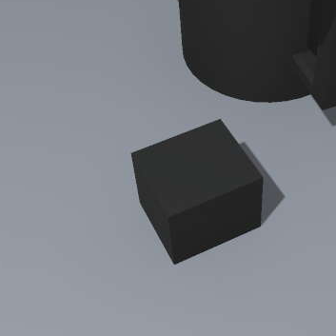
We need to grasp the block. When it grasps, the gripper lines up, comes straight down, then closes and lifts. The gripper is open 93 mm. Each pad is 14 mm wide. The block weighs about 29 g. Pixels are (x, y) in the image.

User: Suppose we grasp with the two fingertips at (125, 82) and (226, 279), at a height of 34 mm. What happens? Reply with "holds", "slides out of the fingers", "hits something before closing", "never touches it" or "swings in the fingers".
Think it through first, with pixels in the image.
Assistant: Way in: clear.
Between the pads: nothing. They close 5 mm short of it.
Answer: never touches it
